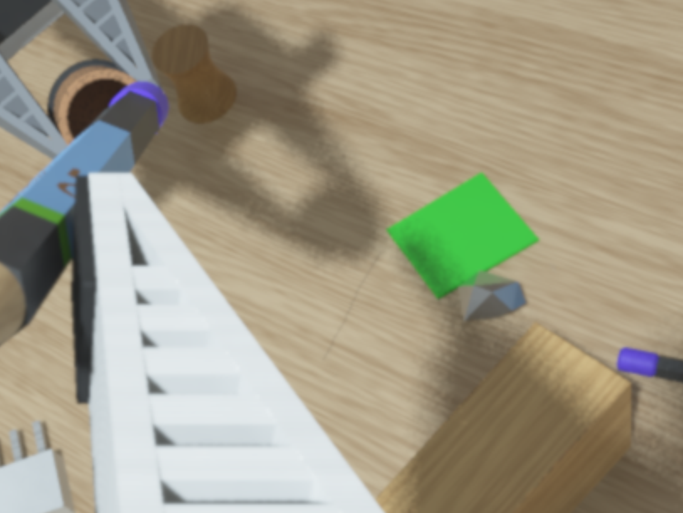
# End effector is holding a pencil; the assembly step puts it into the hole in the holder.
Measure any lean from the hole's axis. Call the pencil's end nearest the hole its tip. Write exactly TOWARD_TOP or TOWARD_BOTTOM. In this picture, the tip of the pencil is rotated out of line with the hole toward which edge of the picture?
TOWARD_TOP
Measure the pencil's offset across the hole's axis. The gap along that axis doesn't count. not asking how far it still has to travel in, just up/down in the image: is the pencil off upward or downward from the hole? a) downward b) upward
b
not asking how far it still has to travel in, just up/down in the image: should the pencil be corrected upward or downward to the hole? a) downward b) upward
a
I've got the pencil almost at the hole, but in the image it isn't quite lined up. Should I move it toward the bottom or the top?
bottom
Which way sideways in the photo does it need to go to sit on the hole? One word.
left
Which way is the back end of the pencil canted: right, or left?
It's canted left.
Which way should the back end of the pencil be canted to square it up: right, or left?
It should be canted right.
